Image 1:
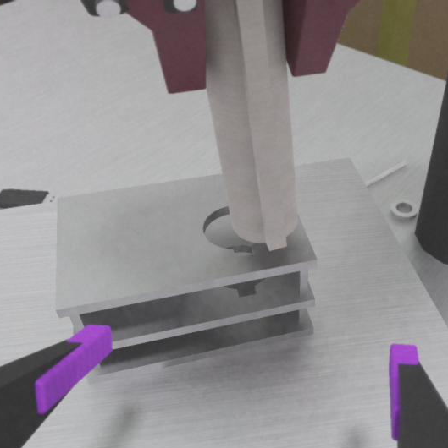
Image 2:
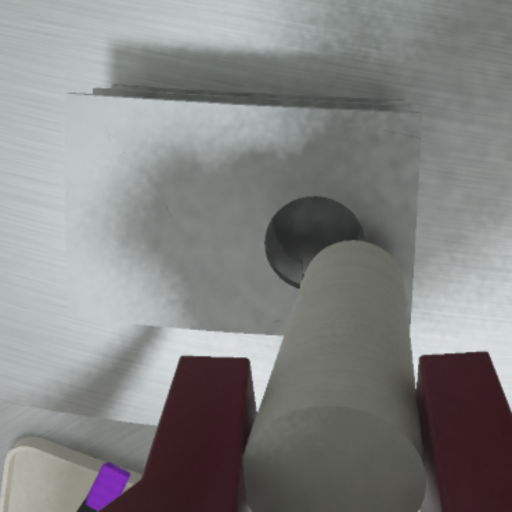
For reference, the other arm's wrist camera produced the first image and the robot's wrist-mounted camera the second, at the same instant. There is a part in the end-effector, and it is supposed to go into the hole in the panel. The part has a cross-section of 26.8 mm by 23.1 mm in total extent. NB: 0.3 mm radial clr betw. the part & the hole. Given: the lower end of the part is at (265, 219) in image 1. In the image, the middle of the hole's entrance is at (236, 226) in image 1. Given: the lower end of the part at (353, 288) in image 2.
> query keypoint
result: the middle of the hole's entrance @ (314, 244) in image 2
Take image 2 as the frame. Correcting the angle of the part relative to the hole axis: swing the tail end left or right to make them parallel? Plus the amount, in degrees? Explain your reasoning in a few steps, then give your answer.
Tip at (353, 288)
50 mm back along its center line: (343, 381)
If it were straight, that would be at (364, 384)
The difference has a component of 20.8 px left
At about 6.17 px/mm, that's 20.8 / 6.17 = 3.4 mm
Its tail end leans asin(3.4 / 50) = 4° that way, so its tip points right
So: right, 4 degrees

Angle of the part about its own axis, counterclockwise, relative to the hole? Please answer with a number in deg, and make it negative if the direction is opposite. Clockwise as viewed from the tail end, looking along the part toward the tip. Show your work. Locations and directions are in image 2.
Across its tip, its midline runs from (303, 288) to (404, 288)
Matched to the hole, that would run from (303, 285) to (404, 290)
So it's rolled about 3° counterclockwise
So: 3

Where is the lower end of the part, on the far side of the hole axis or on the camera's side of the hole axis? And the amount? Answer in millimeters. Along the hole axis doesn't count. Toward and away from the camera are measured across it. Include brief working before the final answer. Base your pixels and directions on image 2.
Image 2: tip at (353, 288), hole at (314, 244)
Image 1: tip at (265, 219), hole at (236, 226)
Let g be the gap along the axis, d the offset away from image 2's camera, and s the offset to the right in image 2
s ≈ 8.7 mm
In image 2 it looks 9.5 mm out along the axis: 0.27 g + 0.96 d - 0.09 s = 9.5
In image 1 it looks 1.5 mm out along the axis: 0.74 g - 0.66 d + 0.13 s = 1.5
Solving: g = 8.0 mm, d = 8.5 mm
So: far side, 8.5 mm
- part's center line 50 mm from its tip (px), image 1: (248, 90)
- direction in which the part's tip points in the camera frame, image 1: [0.02, 0.70, 0.72]
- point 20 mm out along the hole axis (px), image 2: (313, 270)
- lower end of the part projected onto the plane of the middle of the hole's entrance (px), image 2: (352, 277)
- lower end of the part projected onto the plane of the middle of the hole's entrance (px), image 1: (265, 236)

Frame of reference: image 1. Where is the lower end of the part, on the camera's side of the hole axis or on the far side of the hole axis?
camera's side
